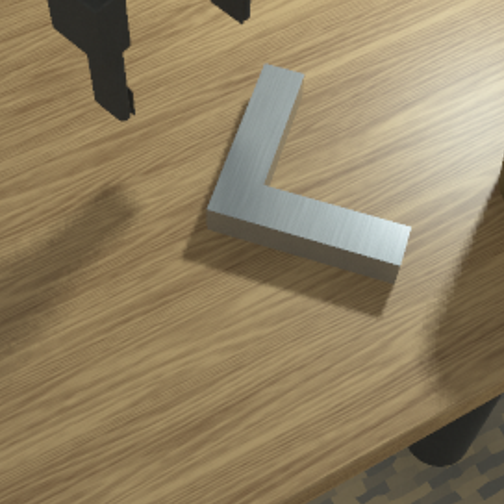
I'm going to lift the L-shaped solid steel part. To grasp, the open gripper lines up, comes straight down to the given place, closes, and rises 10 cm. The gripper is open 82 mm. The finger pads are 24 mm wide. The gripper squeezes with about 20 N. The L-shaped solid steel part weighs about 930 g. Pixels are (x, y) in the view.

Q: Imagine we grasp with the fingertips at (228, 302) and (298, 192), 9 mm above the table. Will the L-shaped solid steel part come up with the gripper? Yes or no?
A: Yes
